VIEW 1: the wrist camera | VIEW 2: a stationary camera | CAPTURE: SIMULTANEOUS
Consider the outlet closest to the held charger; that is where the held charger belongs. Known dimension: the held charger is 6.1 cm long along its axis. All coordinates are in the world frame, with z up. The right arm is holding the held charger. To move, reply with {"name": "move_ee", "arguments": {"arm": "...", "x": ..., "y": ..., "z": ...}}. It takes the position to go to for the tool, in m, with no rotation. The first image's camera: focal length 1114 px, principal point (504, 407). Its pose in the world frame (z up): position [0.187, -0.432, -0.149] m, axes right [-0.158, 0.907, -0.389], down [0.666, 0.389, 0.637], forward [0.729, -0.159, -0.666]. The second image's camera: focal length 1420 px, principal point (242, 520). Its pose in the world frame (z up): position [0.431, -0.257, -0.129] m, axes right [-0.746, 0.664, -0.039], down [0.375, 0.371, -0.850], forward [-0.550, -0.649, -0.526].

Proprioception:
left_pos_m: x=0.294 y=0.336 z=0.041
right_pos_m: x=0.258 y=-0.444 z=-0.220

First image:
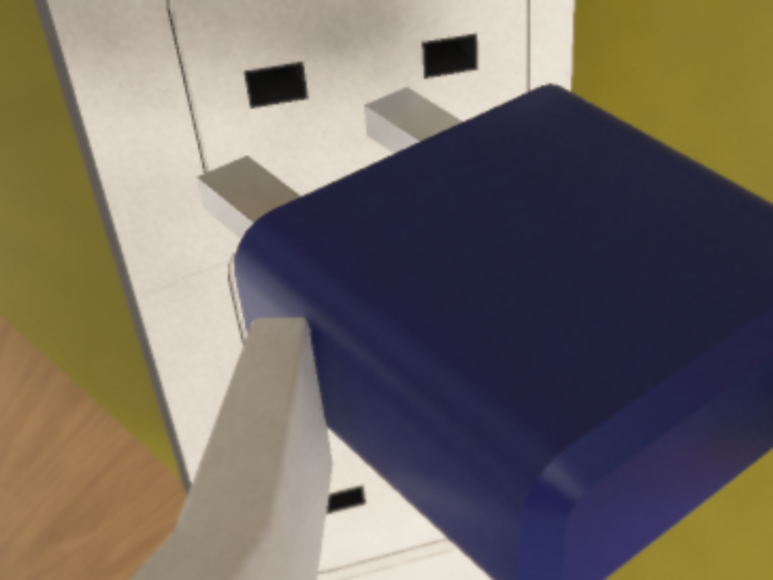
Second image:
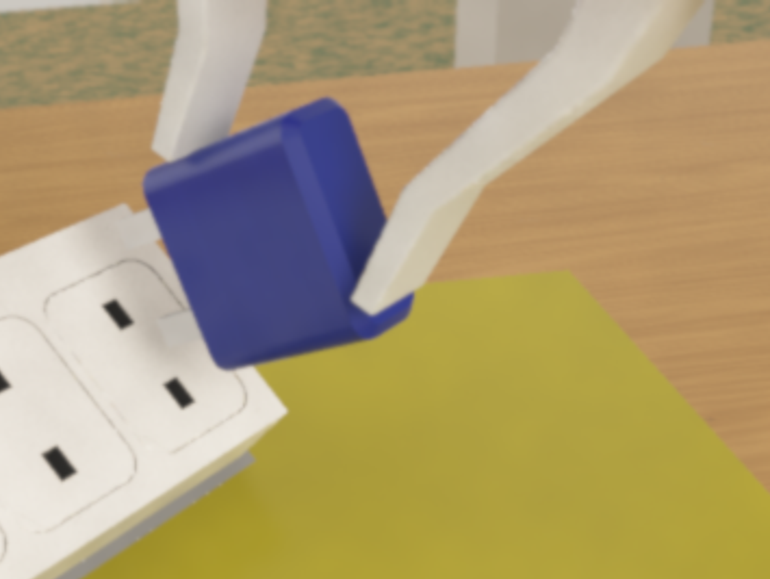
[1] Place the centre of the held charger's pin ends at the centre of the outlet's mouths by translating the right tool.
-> {"name": "move_ee", "arguments": {"arm": "right", "x": 0.258, "y": -0.446, "z": -0.237}}
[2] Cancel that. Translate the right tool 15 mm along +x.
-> {"name": "move_ee", "arguments": {"arm": "right", "x": 0.273, "y": -0.444, "z": -0.220}}
